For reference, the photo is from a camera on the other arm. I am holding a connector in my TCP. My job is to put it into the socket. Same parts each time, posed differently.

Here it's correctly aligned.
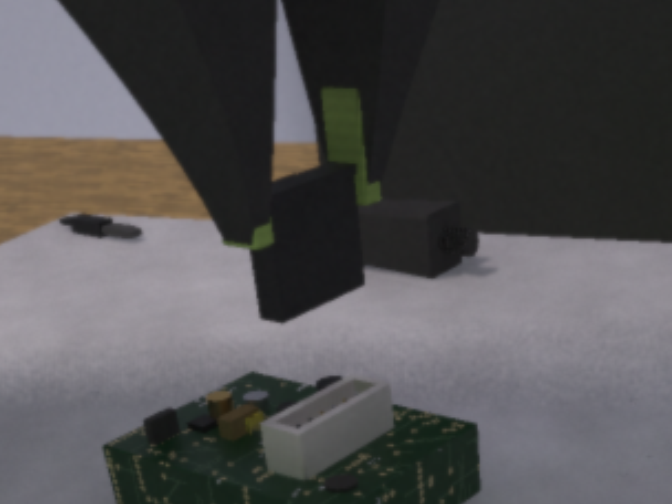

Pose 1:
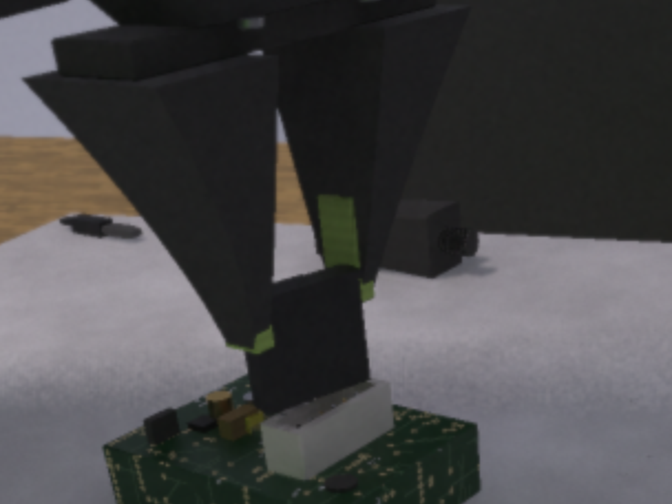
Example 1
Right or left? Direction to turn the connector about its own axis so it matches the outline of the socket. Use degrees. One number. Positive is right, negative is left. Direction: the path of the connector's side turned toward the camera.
17

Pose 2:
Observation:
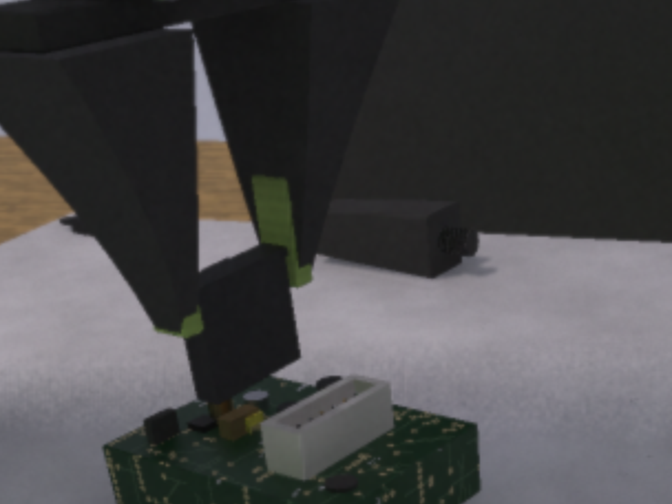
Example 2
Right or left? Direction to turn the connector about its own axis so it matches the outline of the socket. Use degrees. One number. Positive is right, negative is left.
0
